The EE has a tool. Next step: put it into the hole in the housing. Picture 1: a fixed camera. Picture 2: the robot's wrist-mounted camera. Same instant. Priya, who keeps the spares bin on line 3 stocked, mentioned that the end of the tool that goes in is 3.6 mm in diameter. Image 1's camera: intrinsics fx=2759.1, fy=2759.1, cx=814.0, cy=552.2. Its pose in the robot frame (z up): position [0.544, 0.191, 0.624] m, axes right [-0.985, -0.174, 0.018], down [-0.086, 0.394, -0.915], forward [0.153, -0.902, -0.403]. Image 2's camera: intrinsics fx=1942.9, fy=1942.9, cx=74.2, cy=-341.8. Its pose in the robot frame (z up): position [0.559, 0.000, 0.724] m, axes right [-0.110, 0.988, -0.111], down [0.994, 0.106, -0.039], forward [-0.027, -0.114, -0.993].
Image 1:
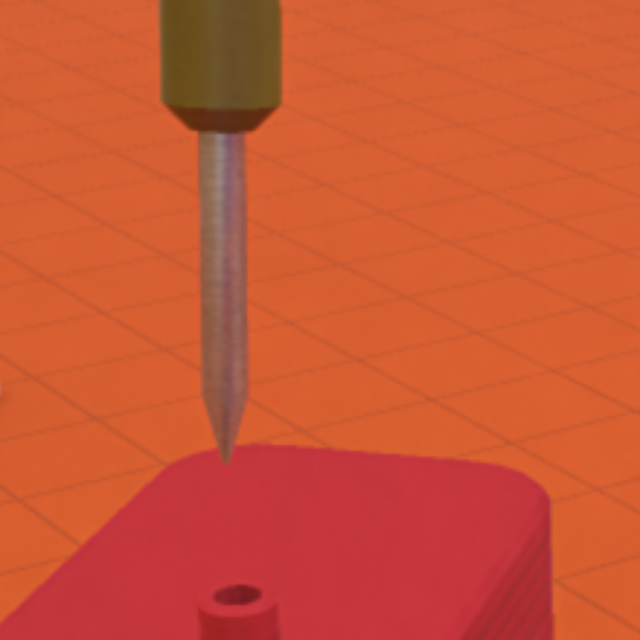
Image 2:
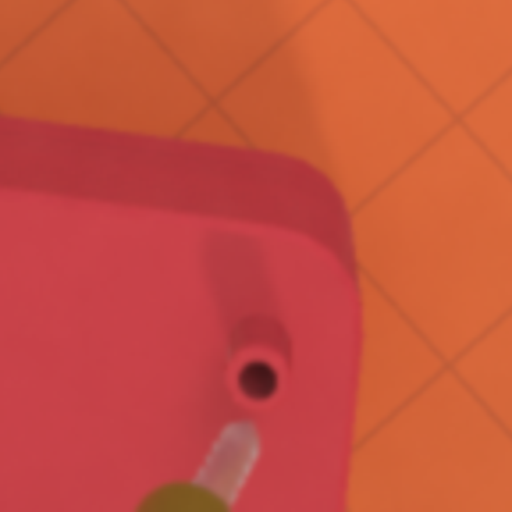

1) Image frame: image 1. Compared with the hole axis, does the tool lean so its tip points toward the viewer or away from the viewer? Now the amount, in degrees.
toward, 9°
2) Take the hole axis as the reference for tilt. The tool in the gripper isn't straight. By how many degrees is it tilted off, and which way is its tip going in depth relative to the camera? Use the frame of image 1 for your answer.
9°, tip toward the camera
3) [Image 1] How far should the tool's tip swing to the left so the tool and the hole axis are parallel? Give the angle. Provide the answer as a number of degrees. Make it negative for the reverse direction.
-3
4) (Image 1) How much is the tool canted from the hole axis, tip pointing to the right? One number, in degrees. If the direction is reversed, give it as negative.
-3
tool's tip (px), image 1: [226, 462]
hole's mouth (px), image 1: [237, 595]
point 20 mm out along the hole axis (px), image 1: [220, 356]
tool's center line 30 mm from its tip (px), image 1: [221, 71]
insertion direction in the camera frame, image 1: [-0.02, 0.92, 0.40]
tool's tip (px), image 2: [251, 423]
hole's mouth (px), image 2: [258, 380]
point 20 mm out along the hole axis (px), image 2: [254, 456]
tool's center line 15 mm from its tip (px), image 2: [218, 482]
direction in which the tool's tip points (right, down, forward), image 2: [0.27, 0.05, 0.96]
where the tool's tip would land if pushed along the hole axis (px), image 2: [253, 383]
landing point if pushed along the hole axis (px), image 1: [235, 592]
